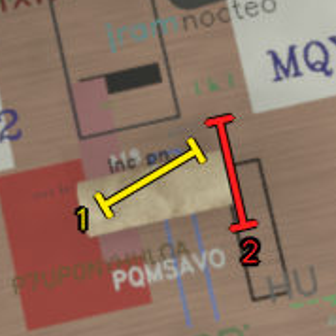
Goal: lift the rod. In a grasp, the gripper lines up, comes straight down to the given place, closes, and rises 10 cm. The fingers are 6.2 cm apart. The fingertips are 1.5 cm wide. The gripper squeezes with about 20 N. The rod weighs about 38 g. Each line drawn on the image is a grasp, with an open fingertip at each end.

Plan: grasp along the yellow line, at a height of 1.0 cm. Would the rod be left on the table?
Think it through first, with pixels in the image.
Open fingertips: [103, 205] and [196, 150]
Way in: a finger hits the rod at [99, 202].
Answer: Yes
